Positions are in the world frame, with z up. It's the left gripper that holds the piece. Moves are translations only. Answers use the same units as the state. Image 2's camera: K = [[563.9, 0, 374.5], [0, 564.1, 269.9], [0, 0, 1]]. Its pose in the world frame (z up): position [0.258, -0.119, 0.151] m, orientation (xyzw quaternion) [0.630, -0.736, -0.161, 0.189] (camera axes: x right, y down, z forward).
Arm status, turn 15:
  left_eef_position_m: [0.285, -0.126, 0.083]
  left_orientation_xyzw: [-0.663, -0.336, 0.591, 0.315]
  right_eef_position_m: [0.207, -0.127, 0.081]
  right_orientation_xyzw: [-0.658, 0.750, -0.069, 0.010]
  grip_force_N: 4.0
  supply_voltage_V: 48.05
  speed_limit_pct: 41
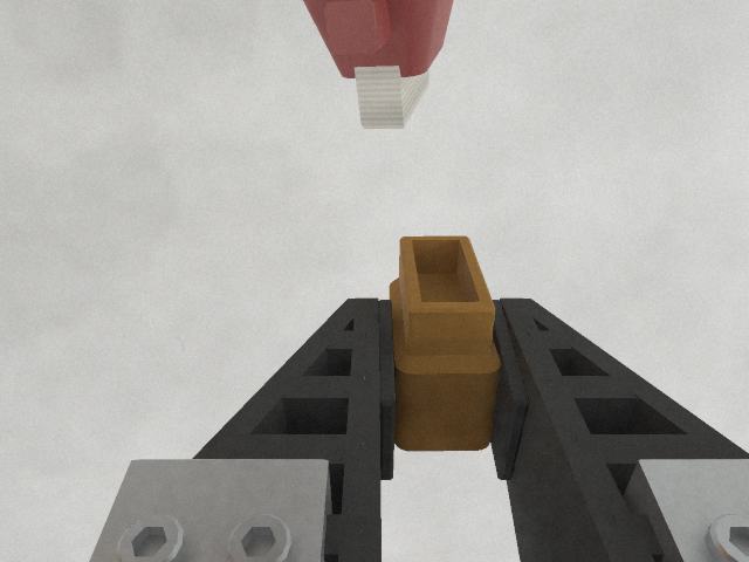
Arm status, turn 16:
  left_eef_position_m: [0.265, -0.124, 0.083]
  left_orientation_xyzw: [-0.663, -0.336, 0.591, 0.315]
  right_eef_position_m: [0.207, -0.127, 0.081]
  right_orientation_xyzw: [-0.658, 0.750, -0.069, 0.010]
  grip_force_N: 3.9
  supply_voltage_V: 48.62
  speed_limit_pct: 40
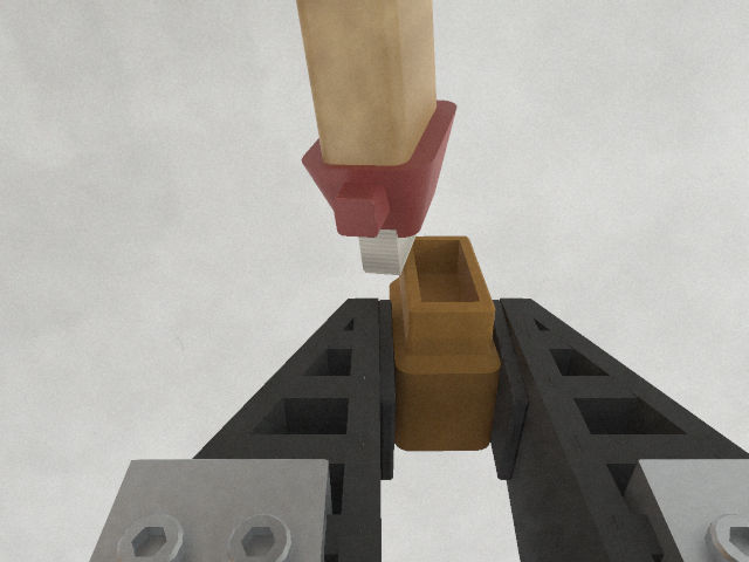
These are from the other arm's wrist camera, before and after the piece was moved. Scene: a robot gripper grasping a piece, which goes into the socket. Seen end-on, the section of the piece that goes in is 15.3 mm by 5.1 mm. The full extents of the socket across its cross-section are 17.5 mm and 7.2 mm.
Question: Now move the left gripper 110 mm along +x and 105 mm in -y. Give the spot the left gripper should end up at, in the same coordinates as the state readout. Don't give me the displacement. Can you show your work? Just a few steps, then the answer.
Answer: Now at [0.265, -0.124, 0.083]
Move by [0.110, -0.105, 0.000]
x: 0.265 + 0.110 = 0.375
y: -0.124 - 0.105 = -0.229
z: 0.083 + 0.000 = 0.083
Final answer: [0.375, -0.229, 0.083]
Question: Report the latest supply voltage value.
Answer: 48.62 V
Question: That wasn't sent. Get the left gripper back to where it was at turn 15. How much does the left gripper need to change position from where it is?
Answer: [0.020, -0.002, 0.000]
